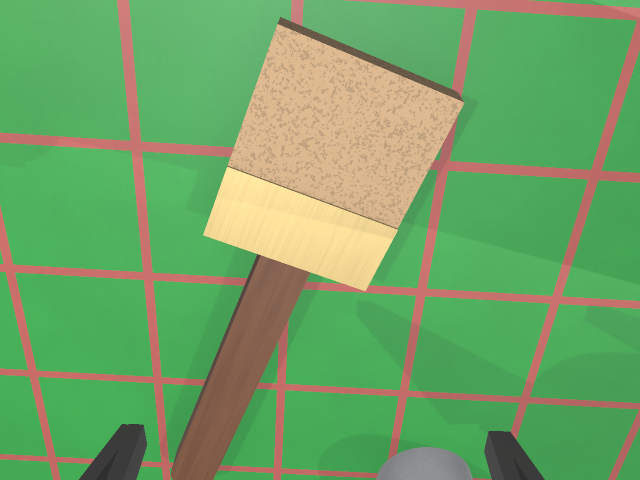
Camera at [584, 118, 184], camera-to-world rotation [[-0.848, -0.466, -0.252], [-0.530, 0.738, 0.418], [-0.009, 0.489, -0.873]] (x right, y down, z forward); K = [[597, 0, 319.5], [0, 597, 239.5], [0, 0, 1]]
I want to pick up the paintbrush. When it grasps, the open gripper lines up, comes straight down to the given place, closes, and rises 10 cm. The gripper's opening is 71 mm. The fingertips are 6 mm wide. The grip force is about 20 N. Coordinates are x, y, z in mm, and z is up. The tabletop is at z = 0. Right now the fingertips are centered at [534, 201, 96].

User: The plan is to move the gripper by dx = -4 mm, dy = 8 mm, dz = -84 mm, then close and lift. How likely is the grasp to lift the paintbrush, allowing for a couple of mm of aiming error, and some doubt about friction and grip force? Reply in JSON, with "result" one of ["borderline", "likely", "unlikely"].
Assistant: {"result": "borderline"}

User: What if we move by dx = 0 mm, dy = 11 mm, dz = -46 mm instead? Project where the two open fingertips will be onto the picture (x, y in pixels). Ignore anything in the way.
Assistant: [172, 333] and [422, 338]

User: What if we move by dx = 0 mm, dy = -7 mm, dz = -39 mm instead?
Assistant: [195, 304] and [468, 309]

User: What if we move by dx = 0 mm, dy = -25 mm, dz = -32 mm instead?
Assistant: [224, 266] and [524, 272]

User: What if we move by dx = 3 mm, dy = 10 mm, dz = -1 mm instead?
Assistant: [112, 454] and [443, 461]
